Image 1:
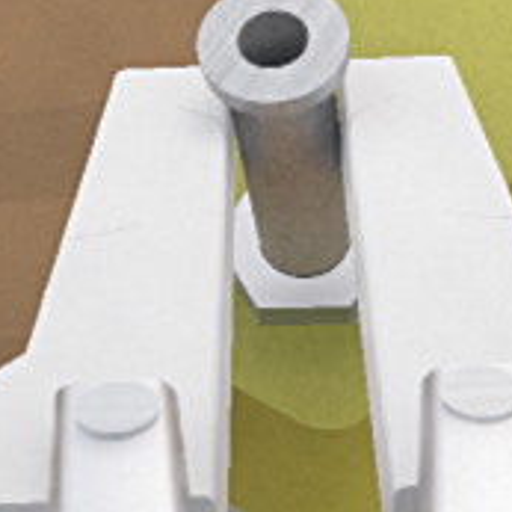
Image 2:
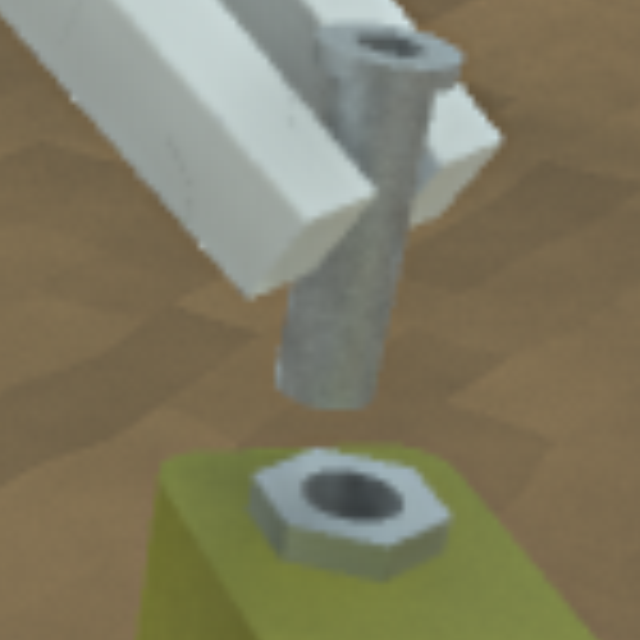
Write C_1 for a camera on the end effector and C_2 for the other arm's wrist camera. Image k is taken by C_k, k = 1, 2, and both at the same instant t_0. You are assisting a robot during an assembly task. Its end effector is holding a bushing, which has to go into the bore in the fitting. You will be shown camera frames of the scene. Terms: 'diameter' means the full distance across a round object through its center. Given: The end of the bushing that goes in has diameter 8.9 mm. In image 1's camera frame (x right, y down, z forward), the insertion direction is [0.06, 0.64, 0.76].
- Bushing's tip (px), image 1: (305, 232)
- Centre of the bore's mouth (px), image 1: (304, 236)
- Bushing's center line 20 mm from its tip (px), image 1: (285, 113)
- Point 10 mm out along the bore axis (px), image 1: (300, 182)
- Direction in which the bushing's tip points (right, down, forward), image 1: [0.10, 0.64, 0.76]
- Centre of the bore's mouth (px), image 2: (352, 495)
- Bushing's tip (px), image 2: (323, 388)
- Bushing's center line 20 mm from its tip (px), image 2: (366, 168)
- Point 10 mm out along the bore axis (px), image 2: (370, 394)
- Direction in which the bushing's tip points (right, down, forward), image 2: [-0.15, 0.84, 0.53]
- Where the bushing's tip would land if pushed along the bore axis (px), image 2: (308, 476)
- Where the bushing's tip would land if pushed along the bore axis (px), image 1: (309, 278)
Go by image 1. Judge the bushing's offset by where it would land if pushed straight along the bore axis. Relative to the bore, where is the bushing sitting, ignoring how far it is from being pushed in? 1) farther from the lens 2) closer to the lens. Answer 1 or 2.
2
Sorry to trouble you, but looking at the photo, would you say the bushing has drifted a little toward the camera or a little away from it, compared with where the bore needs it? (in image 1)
toward
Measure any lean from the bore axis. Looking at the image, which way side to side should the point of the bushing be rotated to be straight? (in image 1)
Left
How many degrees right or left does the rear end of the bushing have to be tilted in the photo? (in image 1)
2.4° right.
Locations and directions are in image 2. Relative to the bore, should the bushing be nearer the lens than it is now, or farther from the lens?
Nearer
